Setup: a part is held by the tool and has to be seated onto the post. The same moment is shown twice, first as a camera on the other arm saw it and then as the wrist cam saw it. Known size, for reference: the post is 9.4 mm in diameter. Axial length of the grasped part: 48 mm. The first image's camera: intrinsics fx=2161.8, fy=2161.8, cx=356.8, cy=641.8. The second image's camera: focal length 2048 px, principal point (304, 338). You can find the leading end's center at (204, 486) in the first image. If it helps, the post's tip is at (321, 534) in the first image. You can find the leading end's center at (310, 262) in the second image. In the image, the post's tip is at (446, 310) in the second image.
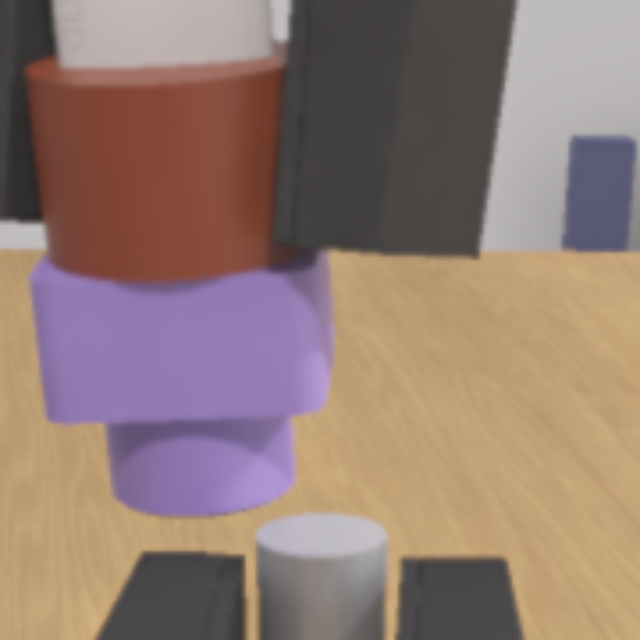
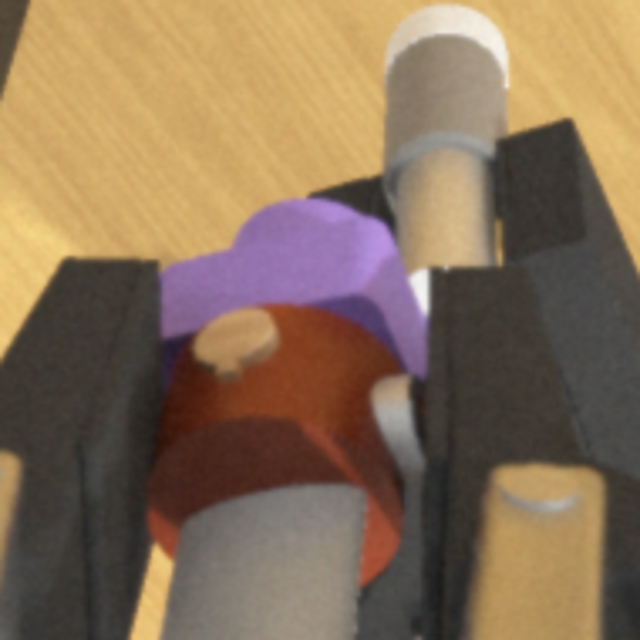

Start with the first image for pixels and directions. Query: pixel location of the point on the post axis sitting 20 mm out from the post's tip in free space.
(320, 256)
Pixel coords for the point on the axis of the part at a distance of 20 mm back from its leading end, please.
(180, 223)
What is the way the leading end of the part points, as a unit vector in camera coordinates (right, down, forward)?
[0.05, 0.91, 0.41]
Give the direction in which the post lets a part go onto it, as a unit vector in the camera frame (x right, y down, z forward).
[0.00, 0.93, 0.38]
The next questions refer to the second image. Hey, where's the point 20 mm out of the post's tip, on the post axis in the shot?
(446, 453)
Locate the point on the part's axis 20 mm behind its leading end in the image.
(287, 414)
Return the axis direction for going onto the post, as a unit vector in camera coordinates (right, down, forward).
[0.06, -0.58, 0.81]
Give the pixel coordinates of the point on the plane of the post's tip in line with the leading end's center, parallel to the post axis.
(310, 258)
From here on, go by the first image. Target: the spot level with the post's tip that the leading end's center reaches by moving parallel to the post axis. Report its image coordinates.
(204, 493)
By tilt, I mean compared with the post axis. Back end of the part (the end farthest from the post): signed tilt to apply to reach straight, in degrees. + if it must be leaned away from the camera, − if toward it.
2°
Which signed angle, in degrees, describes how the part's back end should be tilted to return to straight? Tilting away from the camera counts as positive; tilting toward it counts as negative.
+2°
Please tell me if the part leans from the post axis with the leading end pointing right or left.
right
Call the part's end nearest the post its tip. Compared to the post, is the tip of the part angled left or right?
Right.
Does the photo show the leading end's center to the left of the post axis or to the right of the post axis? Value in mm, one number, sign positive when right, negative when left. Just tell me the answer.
-8.5
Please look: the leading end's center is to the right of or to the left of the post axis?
left
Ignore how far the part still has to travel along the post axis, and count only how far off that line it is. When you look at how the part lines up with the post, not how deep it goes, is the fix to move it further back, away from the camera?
No
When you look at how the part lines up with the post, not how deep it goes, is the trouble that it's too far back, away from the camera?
Yes
